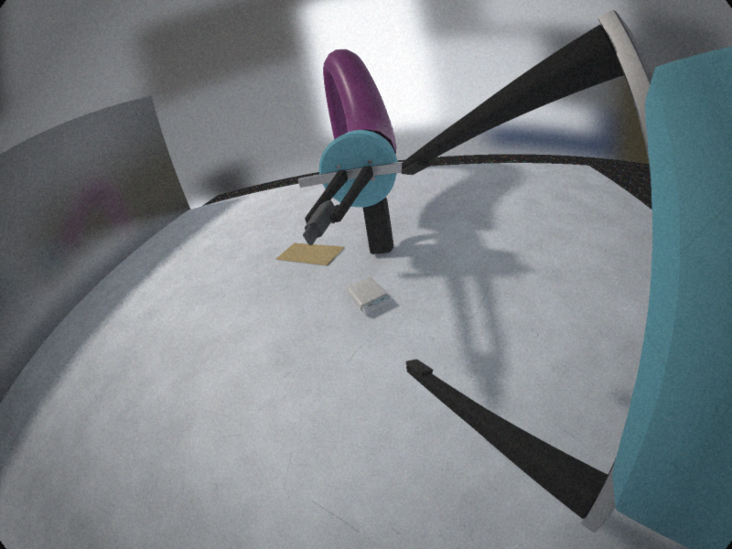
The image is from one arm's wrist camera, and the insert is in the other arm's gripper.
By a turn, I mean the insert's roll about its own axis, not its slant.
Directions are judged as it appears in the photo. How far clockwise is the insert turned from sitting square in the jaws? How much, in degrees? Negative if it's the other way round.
-17
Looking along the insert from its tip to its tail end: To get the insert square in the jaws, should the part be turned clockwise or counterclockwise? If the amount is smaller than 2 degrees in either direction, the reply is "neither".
Clockwise
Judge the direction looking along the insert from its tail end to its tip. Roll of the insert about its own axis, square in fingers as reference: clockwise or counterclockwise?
Clockwise
